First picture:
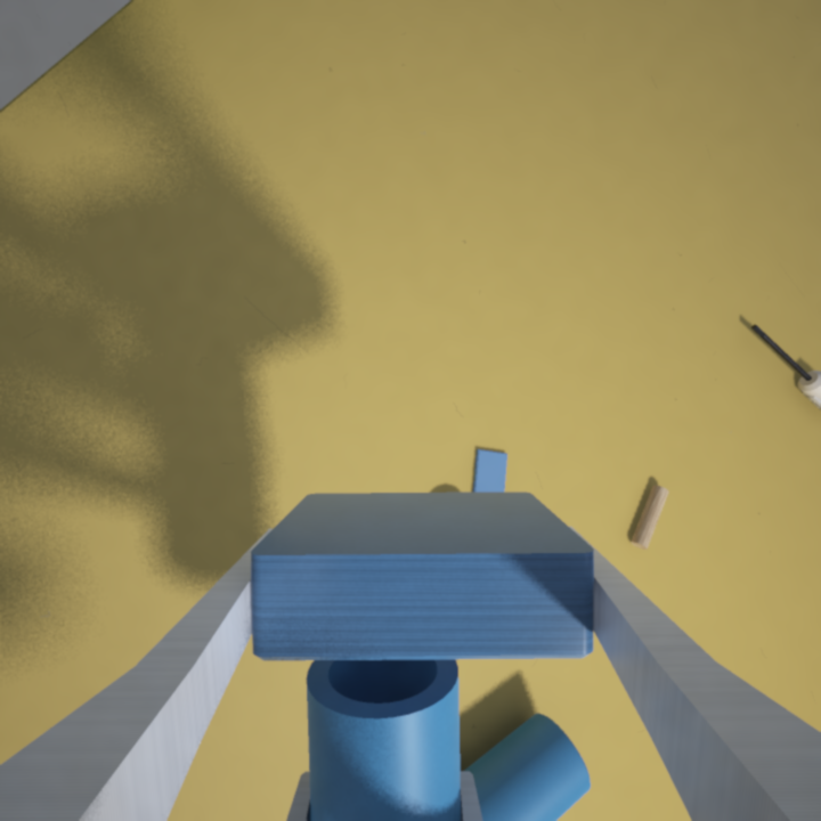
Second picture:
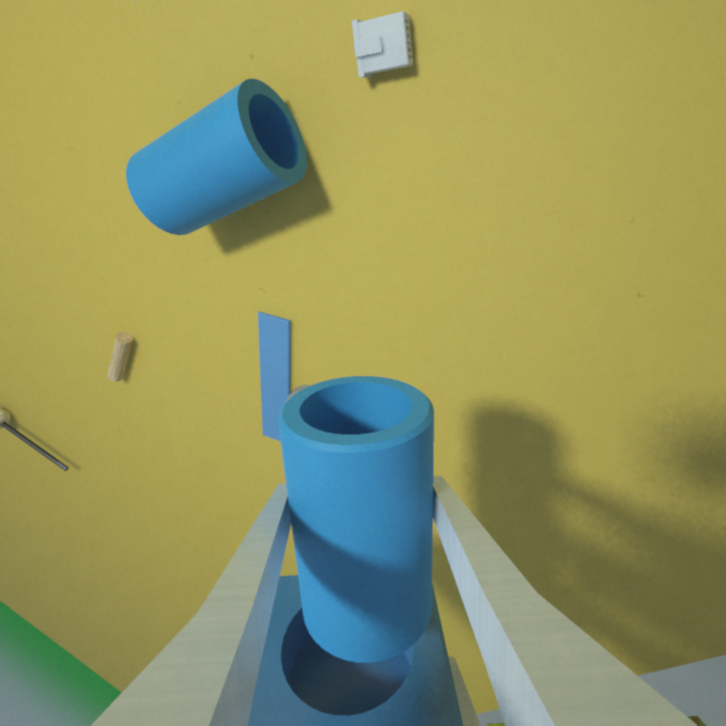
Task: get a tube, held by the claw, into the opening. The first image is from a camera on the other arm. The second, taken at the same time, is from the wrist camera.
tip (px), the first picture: x=383, y=669
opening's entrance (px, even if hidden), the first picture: x=409, y=599
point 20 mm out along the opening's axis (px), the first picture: x=409, y=679
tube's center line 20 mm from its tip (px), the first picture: x=384, y=746
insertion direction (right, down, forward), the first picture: [-0.01, -1.00, -0.03]
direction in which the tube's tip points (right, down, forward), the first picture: [-0.02, -1.00, -0.06]
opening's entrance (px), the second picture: x=347, y=643
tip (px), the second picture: x=367, y=599
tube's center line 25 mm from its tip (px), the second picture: x=363, y=532
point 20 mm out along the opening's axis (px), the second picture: x=344, y=596
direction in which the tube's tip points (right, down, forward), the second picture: [0.04, 0.93, 0.37]
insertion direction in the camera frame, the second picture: [0.03, 0.92, 0.39]
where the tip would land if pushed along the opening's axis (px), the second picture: x=368, y=640
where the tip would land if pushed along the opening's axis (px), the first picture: x=382, y=599

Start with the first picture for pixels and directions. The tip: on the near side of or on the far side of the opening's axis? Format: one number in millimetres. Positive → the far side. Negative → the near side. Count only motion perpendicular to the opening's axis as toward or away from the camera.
0.6

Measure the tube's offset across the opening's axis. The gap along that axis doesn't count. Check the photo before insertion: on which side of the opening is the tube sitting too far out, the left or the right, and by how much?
The left, 6.6 mm

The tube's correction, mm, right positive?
6.6 mm

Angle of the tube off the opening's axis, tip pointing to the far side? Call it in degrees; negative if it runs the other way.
-1

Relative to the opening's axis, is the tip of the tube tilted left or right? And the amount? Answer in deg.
1° left
